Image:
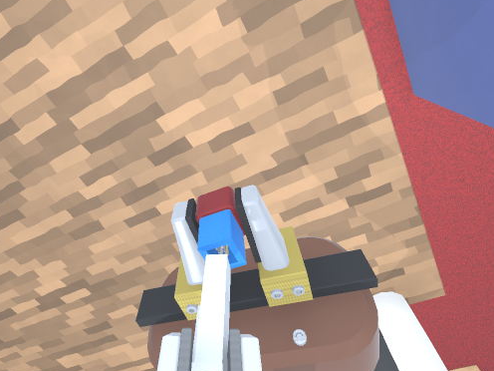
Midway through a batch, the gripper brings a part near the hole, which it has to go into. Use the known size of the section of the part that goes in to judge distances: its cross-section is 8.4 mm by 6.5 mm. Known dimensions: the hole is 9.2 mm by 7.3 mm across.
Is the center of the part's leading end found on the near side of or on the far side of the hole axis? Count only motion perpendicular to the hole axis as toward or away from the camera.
near side
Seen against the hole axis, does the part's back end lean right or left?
left
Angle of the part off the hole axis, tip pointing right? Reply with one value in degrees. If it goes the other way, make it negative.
4
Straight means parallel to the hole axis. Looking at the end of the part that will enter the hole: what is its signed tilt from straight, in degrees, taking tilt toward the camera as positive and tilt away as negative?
5°
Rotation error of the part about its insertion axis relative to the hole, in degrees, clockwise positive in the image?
+15
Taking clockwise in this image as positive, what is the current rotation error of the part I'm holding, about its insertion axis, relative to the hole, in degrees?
+15°
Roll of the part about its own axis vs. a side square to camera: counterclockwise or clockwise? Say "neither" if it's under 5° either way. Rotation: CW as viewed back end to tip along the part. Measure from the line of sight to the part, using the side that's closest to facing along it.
counterclockwise
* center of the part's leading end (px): (218, 261)
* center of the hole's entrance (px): (222, 256)
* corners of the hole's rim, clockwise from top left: (206, 251), (227, 244), (238, 262), (217, 267)
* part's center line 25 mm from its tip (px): (212, 357)
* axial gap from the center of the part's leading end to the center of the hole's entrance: 2.5 mm
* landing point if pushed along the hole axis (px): (218, 254)
